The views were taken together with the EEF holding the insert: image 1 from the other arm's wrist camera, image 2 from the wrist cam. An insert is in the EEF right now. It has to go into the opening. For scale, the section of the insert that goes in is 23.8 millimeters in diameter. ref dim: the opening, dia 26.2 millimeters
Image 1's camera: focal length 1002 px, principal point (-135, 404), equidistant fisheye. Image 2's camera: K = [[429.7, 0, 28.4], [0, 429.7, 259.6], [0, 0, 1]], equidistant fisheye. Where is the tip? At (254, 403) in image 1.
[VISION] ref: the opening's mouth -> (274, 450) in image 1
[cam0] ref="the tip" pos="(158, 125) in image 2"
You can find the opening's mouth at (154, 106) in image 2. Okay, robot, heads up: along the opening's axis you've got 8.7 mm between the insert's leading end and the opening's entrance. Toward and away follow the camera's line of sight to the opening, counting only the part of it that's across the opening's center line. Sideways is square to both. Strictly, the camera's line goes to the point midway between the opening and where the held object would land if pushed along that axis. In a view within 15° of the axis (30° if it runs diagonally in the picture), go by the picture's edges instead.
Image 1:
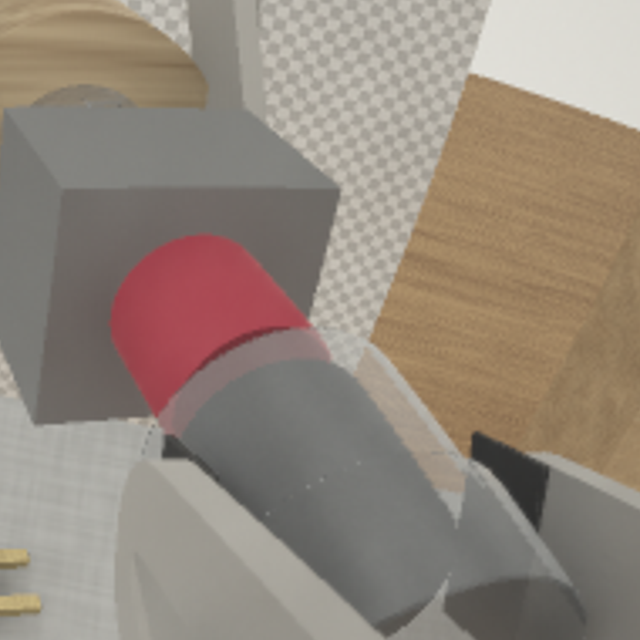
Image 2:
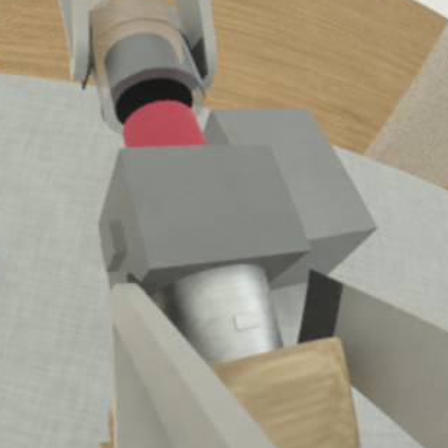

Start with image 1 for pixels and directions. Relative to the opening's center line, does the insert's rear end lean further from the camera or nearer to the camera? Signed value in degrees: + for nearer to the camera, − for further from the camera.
2

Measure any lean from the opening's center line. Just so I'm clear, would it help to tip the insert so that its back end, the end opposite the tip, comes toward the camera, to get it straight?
No

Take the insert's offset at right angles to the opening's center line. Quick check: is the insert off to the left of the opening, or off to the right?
It's off to the right.
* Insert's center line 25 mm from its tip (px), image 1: (181, 300)
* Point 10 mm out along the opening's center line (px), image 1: (245, 400)
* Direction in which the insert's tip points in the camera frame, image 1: [0.12, 0.59, -0.80]
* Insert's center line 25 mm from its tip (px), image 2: (181, 193)
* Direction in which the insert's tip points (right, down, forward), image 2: [-0.10, -0.91, 0.40]
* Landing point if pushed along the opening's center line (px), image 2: (152, 105)
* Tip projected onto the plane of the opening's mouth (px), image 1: (280, 446)
